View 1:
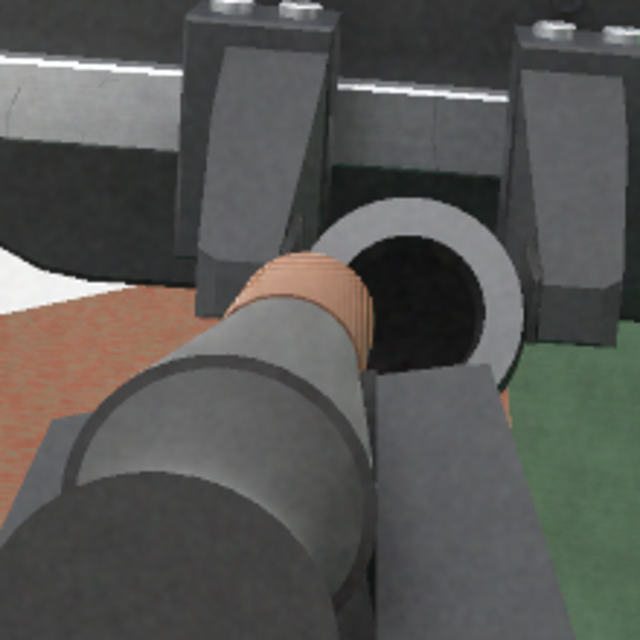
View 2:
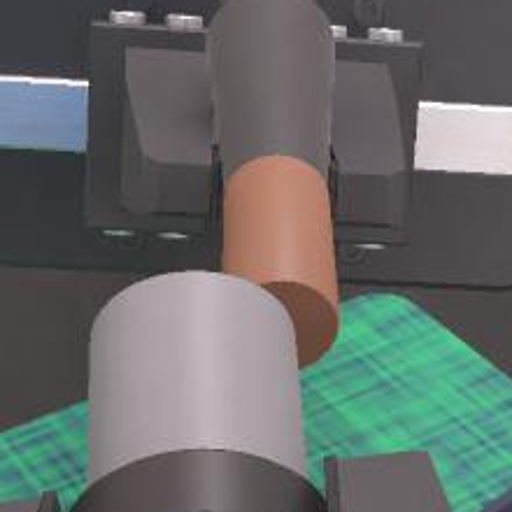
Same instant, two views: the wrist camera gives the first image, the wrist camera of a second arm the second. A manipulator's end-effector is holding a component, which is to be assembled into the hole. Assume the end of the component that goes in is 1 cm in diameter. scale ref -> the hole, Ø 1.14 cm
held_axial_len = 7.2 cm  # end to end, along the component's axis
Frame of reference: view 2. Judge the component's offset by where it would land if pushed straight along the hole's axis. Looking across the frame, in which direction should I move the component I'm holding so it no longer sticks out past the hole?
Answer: To the left.
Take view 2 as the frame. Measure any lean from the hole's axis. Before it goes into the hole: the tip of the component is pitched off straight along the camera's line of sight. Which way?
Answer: Toward the lens
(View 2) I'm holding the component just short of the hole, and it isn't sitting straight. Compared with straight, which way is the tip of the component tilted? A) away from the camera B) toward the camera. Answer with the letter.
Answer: B
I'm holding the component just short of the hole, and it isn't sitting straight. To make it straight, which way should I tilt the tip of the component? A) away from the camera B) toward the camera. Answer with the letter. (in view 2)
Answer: A
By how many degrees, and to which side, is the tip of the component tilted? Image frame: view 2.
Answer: 2° to the left
